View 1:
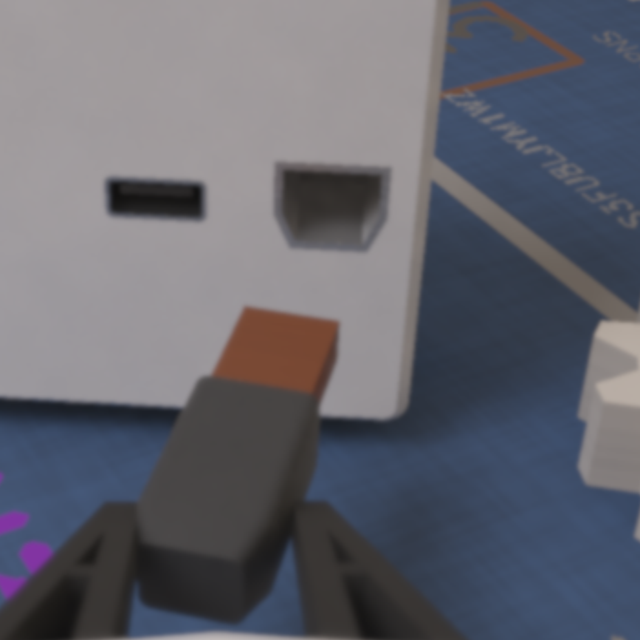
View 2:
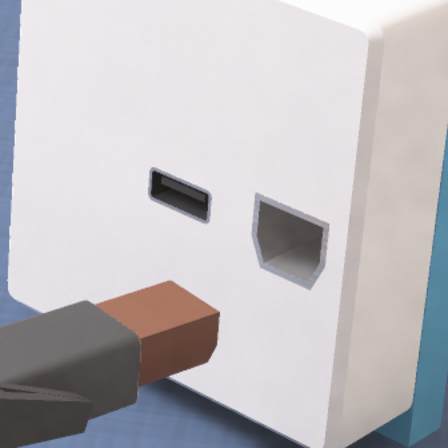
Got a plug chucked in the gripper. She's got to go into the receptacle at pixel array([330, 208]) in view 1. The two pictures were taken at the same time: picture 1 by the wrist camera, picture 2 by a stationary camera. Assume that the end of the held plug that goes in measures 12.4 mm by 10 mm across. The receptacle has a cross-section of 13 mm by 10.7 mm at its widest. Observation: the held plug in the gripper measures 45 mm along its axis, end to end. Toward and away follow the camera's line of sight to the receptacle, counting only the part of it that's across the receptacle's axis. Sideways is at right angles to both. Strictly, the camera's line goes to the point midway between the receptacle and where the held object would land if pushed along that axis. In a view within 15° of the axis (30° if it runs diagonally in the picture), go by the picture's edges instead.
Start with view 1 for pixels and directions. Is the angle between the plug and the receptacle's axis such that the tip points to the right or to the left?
right

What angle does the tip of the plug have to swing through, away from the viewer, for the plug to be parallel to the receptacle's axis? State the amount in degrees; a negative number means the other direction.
1

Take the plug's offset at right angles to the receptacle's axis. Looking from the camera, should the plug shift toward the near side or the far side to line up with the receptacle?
Near side

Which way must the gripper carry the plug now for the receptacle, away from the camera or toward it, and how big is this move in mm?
Toward the camera, 9.7 mm.

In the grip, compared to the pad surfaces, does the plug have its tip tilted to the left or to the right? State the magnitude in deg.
right, 16°

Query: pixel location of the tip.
(291, 344)

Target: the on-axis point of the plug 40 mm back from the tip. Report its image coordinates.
(203, 552)

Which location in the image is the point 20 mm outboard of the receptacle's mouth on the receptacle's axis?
(324, 290)

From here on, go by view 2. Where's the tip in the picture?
(194, 323)

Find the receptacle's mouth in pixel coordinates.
(288, 243)

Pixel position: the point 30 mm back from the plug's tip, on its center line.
(42, 374)

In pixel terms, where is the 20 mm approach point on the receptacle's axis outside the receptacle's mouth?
(209, 281)

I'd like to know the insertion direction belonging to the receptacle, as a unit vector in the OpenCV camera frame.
[0.67, -0.25, 0.70]

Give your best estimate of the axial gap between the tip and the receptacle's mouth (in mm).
18.2 mm

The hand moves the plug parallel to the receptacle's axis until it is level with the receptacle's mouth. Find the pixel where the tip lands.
(265, 287)

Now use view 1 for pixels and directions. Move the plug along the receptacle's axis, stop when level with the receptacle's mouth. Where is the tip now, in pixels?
(299, 268)

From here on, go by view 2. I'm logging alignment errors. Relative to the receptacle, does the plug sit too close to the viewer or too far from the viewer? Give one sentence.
It sits too far from the viewer.
